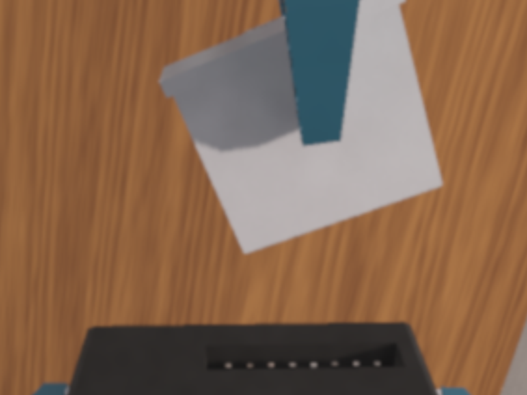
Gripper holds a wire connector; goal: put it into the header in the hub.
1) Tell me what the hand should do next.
Tilt the wire connector's tail end 21 deg to the right and 6 deg further from the camera, pivoting on its leading end. Shift the wire connector 3.6 mm to the left and 7.3 mm nearer to the camera. Then slide it straight in.
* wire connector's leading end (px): (338, 212)
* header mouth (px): (303, 355)
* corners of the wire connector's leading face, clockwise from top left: (244, 235), (433, 169), (443, 186), (244, 255)
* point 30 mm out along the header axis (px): (314, 143)
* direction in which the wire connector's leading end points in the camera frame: [0.36, 0.75, 0.56]
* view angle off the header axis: 56 deg
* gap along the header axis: 18.5 mm
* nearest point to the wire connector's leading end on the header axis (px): (309, 234)
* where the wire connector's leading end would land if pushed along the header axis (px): (330, 329)
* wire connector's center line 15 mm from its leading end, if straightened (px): (347, 97)
